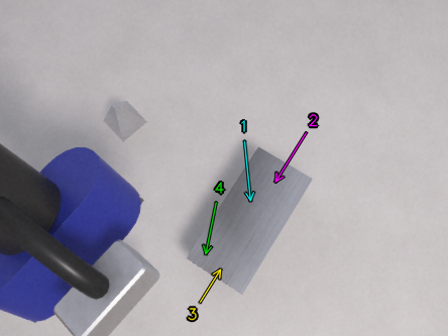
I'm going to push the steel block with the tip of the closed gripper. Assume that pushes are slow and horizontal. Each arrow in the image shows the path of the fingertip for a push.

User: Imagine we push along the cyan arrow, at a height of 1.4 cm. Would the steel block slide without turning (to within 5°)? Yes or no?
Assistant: No
